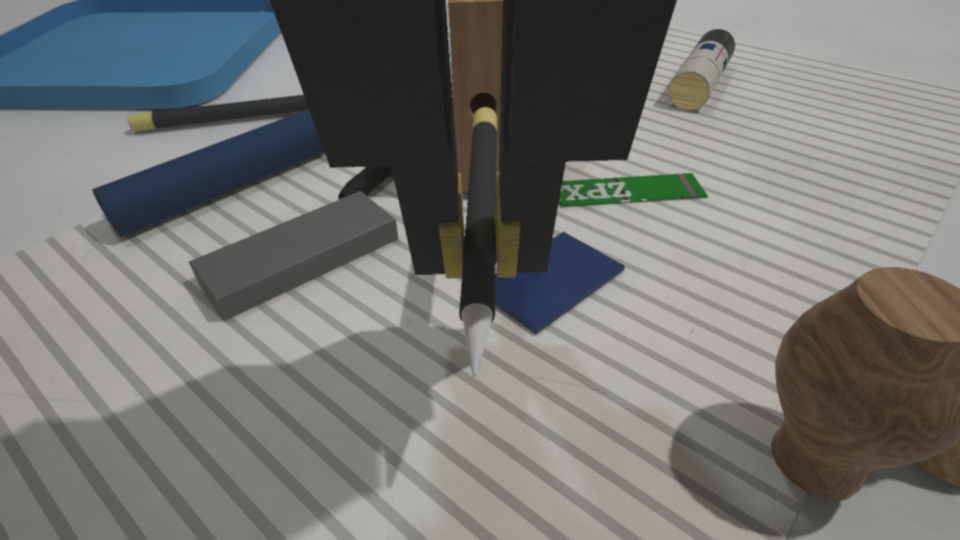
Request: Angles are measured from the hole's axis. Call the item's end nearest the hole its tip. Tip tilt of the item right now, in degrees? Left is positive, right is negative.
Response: -2°
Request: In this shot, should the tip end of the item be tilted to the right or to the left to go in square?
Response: It should be tilted to the left.
